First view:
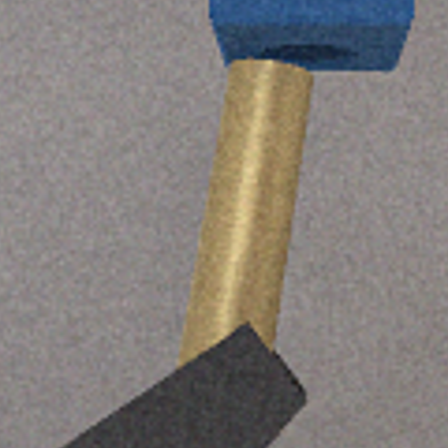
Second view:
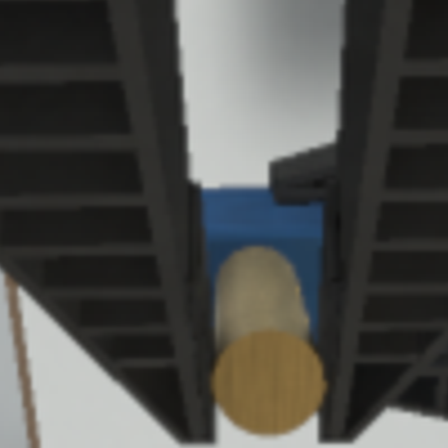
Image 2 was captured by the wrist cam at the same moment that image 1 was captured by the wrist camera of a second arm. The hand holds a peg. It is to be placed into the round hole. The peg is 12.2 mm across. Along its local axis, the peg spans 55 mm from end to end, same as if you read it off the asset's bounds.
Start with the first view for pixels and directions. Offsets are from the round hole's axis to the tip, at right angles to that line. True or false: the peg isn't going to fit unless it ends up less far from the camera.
False
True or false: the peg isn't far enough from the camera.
True
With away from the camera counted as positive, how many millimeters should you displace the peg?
1.0 mm
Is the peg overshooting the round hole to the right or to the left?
left
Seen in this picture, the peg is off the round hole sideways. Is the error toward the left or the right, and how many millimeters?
Toward the left, 5.2 mm
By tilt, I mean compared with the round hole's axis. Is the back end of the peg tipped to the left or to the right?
left
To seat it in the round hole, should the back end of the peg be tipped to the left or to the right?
right
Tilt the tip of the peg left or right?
Left
